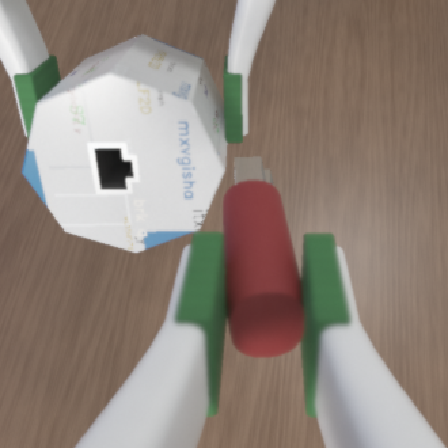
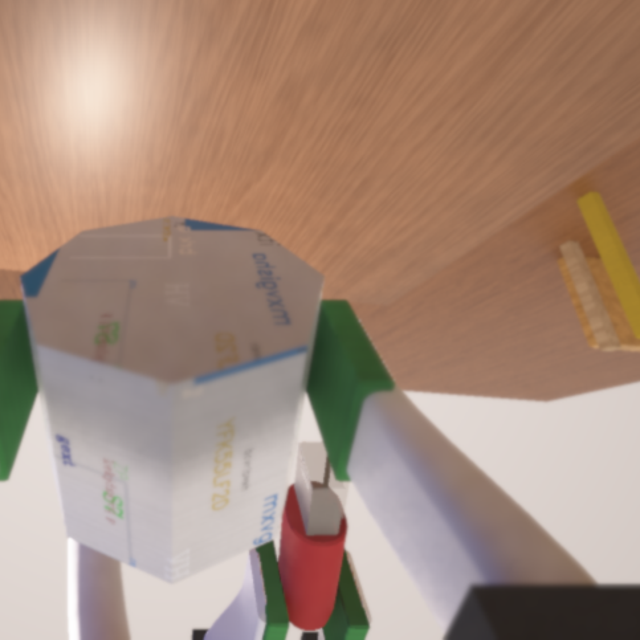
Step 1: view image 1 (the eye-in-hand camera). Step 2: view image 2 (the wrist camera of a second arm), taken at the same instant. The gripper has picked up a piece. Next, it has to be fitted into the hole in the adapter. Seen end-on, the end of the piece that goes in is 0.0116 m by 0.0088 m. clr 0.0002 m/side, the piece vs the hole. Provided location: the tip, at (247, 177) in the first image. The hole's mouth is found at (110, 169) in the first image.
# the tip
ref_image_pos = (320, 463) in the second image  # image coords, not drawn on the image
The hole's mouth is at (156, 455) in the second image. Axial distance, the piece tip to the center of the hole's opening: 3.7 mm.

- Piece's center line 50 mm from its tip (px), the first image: (267, 324)
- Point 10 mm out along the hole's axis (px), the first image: (100, 188)
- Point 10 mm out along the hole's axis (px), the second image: (157, 487)
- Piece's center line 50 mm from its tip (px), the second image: (303, 597)
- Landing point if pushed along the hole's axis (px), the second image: (323, 451)
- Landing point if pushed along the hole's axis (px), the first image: (247, 171)

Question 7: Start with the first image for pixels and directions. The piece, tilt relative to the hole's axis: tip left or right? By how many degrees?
Left, 3°

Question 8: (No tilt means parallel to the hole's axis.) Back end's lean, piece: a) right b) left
a

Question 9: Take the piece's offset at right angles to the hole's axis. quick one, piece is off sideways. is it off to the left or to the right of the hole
to the right

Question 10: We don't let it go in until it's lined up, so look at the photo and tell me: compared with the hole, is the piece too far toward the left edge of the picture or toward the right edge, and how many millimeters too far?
Toward the right edge, 33.4 mm

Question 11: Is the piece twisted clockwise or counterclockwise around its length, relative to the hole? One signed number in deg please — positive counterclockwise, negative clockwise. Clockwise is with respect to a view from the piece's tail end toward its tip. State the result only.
0
